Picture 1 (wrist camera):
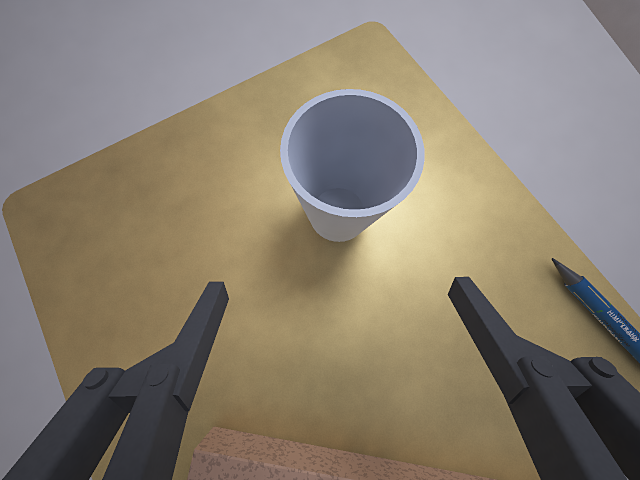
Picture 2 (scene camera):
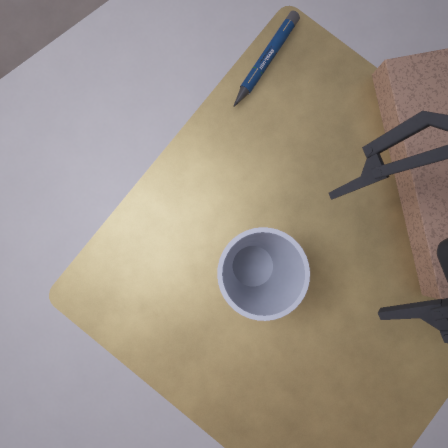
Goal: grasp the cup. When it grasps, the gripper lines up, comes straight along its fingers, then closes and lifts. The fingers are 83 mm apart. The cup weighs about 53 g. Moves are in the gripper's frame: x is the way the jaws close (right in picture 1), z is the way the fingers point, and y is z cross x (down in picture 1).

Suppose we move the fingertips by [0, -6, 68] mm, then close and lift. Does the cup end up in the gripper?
Yes.
